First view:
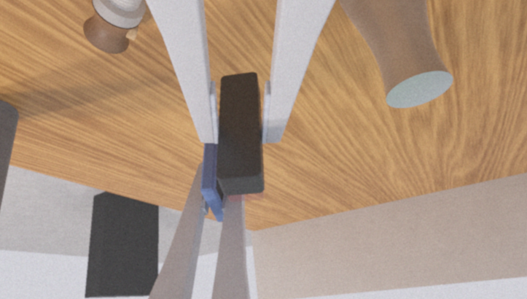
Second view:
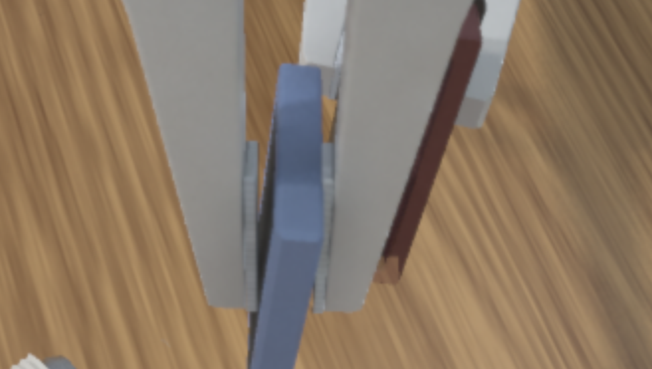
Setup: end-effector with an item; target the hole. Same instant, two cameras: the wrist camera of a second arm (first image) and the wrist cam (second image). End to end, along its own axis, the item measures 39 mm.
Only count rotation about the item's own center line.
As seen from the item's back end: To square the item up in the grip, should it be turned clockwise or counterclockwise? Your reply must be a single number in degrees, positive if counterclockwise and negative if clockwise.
6
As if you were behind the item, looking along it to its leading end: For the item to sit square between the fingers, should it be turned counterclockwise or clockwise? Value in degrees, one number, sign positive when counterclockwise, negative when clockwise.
6
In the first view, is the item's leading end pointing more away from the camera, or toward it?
Toward
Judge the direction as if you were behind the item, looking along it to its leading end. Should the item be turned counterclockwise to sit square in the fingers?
Yes
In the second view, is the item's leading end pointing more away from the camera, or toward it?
Away
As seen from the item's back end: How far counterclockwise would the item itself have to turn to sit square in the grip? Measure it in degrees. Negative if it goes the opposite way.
6
